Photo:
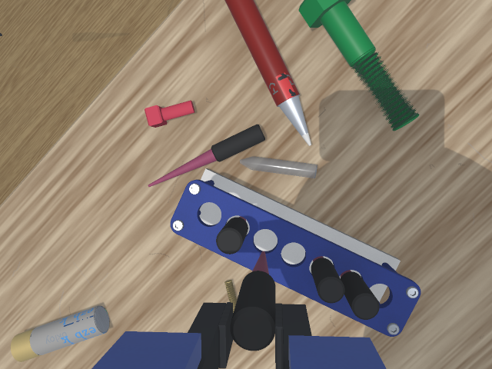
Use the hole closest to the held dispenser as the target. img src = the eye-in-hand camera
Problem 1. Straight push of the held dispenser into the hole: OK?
Yes. It's lined up and straight, so guide it straight in.
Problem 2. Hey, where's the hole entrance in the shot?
(265, 241)
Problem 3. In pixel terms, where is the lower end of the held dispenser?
(263, 252)
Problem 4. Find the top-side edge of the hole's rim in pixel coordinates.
(265, 229)
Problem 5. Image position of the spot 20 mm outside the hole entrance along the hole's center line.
(264, 249)
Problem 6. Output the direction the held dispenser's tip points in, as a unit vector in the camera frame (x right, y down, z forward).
[0.08, -0.06, 1.00]
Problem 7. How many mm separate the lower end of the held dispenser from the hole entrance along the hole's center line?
Unclear when looking along the axis: about 14 to 37 mm. A side view would settle it.
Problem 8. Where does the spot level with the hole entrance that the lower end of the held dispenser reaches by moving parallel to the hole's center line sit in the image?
(264, 243)
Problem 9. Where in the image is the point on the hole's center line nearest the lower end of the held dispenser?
(263, 250)
